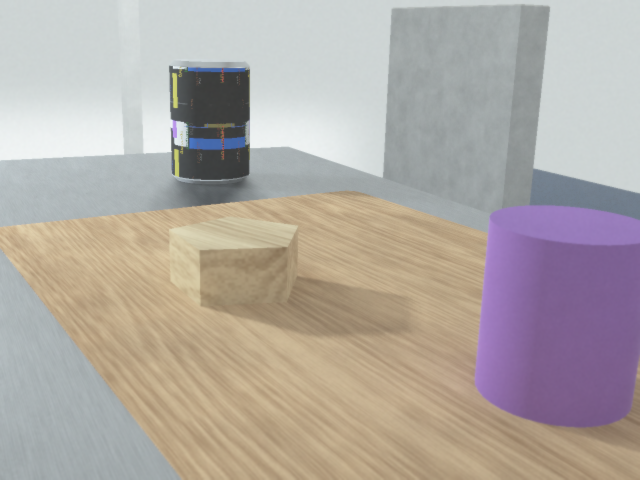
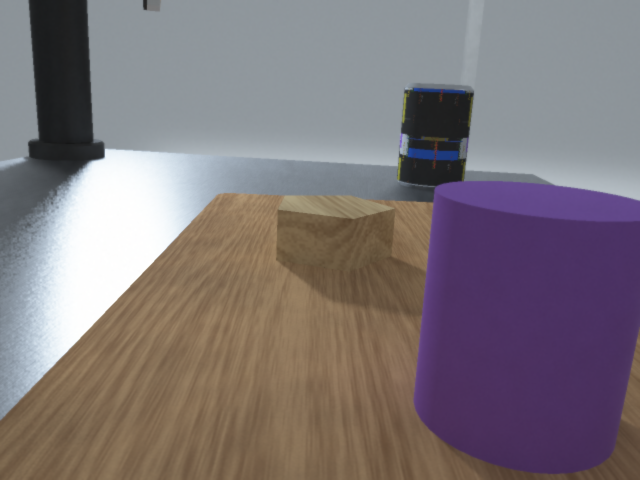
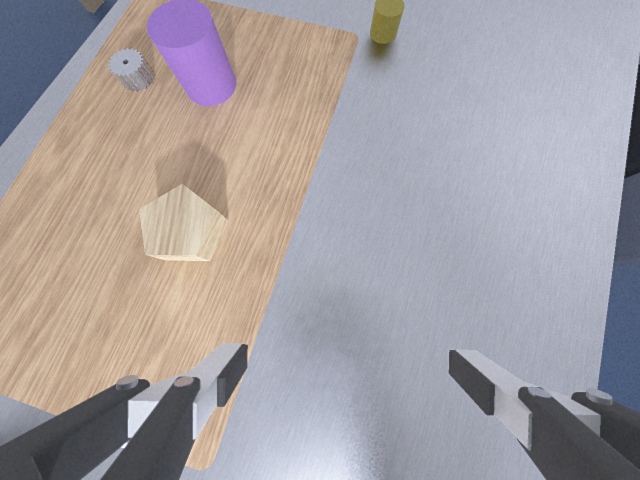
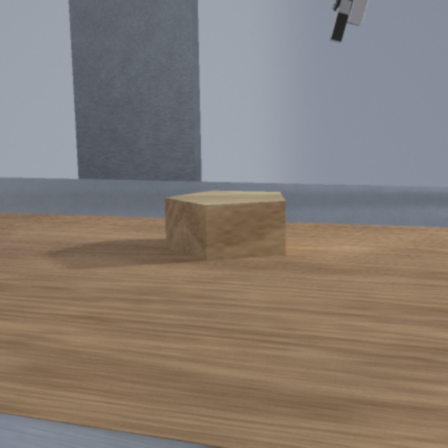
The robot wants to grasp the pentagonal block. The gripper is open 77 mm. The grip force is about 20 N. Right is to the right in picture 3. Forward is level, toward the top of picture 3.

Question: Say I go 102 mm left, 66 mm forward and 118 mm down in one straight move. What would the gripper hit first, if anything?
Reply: The pentagonal block
